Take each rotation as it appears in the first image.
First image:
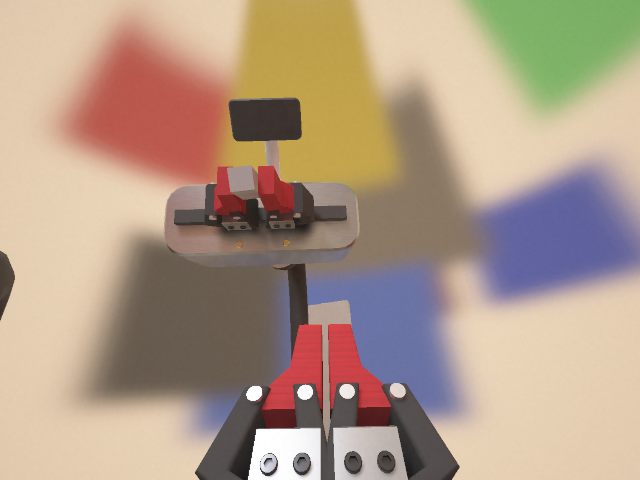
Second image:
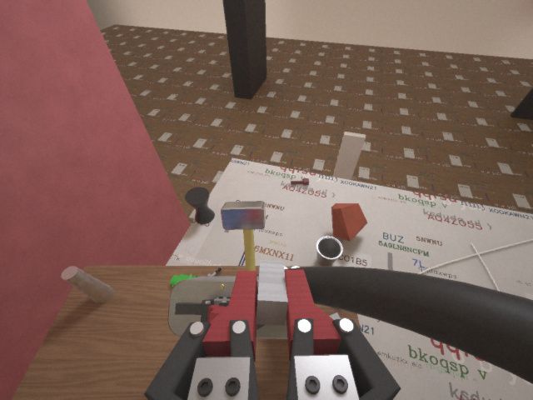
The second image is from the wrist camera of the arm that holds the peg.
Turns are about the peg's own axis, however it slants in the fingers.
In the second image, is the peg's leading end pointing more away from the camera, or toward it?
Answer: Away
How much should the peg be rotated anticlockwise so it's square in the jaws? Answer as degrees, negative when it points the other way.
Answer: -6
